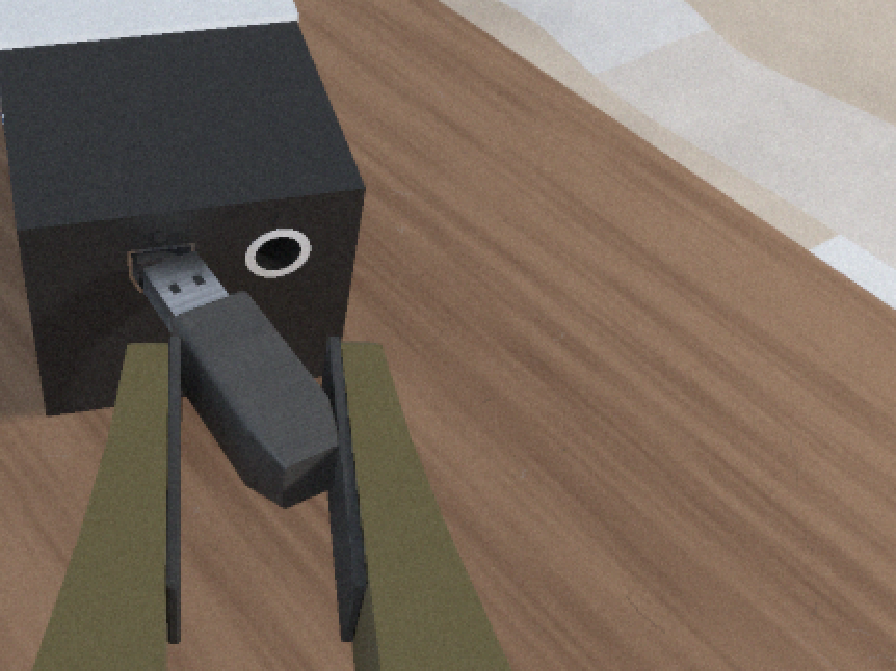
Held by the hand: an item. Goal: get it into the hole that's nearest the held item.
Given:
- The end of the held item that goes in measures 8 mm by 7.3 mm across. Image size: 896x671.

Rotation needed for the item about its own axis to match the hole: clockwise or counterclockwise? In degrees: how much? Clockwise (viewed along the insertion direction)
0°
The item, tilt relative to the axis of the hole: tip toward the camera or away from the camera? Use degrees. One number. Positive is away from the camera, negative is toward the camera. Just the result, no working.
1
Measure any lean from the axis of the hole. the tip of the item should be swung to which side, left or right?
right
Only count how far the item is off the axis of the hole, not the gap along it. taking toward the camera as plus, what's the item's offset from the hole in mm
+0.8 mm
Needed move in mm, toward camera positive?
-0.8 mm
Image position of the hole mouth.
[161, 268]
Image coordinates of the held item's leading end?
[169, 278]
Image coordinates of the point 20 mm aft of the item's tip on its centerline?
[237, 374]
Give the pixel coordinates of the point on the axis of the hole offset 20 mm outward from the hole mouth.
[186, 378]
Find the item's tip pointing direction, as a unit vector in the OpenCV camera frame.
[-0.47, -0.64, 0.61]
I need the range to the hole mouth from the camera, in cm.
16.0 cm
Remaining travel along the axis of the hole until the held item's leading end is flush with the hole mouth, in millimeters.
2.9 mm
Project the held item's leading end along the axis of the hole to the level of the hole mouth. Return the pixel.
[165, 263]
